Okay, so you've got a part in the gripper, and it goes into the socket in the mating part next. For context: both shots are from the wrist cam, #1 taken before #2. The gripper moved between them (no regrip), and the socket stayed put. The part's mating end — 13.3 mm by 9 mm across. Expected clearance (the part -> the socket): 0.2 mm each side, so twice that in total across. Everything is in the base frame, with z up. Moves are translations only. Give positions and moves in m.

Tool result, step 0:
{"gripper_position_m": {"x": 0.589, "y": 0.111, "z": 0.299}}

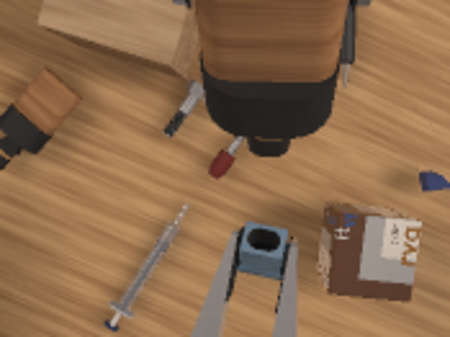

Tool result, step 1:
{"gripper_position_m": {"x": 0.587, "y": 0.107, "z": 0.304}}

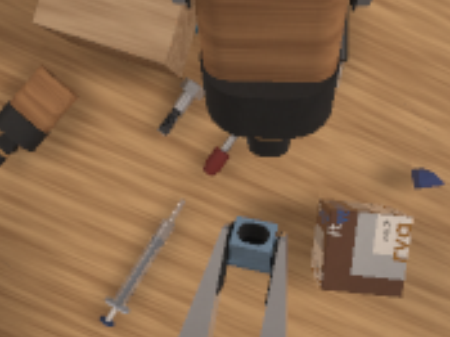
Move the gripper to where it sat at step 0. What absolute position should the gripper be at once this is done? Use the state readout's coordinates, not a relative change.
{"x": 0.589, "y": 0.111, "z": 0.299}
